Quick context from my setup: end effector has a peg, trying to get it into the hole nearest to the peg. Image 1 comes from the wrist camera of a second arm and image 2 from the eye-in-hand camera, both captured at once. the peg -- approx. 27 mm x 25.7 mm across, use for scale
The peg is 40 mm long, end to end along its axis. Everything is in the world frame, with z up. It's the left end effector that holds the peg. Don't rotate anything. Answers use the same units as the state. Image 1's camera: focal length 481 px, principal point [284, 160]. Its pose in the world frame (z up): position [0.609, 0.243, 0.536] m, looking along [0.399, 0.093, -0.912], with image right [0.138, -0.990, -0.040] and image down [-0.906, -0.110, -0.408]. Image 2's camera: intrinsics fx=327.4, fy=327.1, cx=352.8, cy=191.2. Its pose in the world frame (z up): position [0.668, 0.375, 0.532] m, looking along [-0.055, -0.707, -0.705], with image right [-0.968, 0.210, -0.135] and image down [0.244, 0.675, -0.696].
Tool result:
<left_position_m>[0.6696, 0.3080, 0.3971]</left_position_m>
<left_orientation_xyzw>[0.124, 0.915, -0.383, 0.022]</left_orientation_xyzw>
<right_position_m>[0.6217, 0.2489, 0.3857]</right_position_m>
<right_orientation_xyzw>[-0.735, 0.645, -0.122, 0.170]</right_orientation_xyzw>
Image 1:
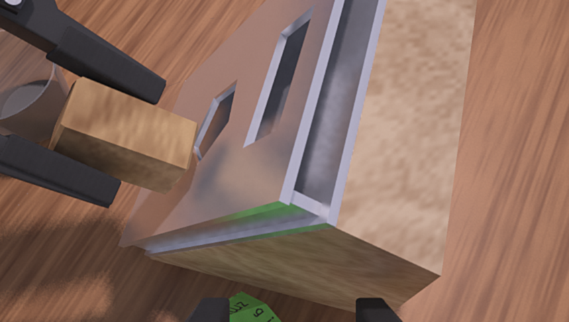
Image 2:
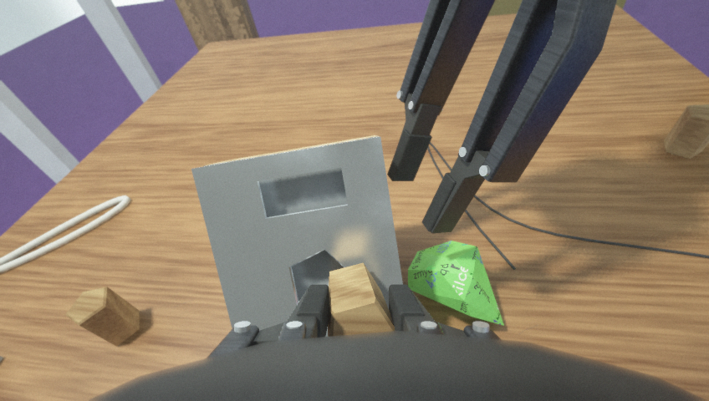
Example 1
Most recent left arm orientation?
[0.124, 0.915, -0.383, 0.022]
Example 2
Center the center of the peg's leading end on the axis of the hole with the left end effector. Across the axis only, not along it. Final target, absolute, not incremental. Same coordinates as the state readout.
[0.6848, 0.3042, 0.4000]
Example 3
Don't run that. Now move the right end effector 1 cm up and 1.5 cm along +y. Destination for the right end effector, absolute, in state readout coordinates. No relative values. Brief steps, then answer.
Now at [0.6217, 0.2489, 0.3857]
Move by [0.0000, 0.0150, 0.0100]
x: 0.6217 + 0.0000 = 0.6217
y: 0.2489 + 0.0150 = 0.2639
z: 0.3857 + 0.0100 = 0.3957
Final answer: [0.6217, 0.2639, 0.3957]
